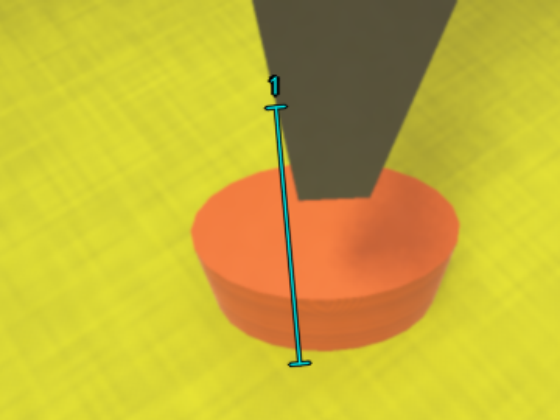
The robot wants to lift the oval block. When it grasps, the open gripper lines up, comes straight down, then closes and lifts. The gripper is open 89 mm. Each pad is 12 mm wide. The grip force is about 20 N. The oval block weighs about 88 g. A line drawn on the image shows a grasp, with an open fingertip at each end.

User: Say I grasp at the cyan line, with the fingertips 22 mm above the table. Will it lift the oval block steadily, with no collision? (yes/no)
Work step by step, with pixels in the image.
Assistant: Open fingertips: (276, 107) and (299, 363)
Way in: clear.
The fingers overlap it by 19 mm from their tips.
Width at the pads: 41 mm
Once gripped, the pads press on it about 5° from head-on.
Weight: about 88 g
Center of mass: (326, 262), 11 mm horizontally from the middle of where it's gripped
The pads can hold that.
Answer: yes
